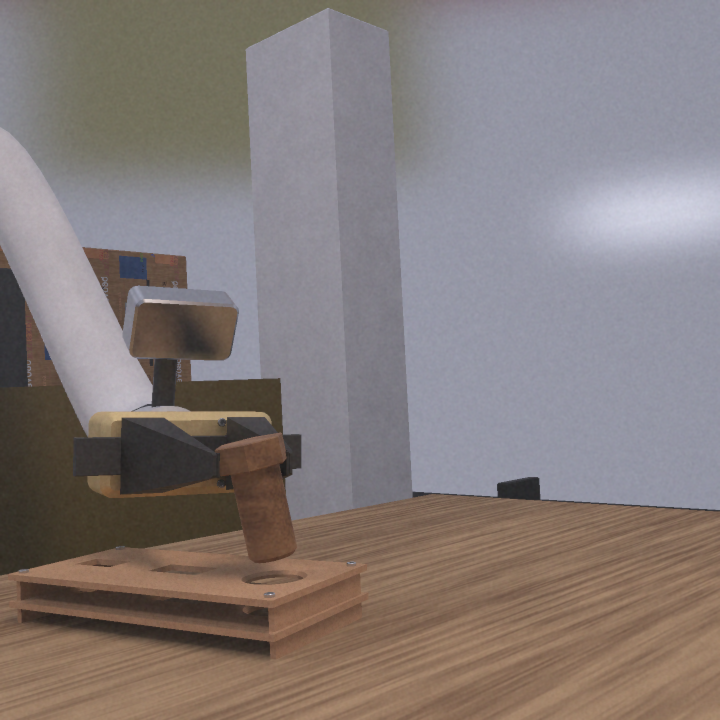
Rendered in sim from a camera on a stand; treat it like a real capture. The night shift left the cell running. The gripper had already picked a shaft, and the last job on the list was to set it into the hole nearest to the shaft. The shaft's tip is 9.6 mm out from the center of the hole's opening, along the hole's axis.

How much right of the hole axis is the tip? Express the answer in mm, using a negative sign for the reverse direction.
0.3
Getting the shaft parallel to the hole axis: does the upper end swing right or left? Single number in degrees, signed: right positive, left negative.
10
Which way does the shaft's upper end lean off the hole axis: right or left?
Left
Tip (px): (274, 556)
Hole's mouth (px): (274, 577)
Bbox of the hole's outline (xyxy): [245, 571, 303, 583]
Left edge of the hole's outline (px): (245, 579)
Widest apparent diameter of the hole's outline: 58 px
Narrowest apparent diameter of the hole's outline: 12 px
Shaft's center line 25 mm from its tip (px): (262, 504)
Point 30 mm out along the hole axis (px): (271, 513)
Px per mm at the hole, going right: 2.1
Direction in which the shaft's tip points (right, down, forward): [0.21, 0.98, 0.01]
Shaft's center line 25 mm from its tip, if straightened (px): (271, 503)
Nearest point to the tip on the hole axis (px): (273, 556)
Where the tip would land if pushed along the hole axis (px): (275, 577)
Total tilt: 10°
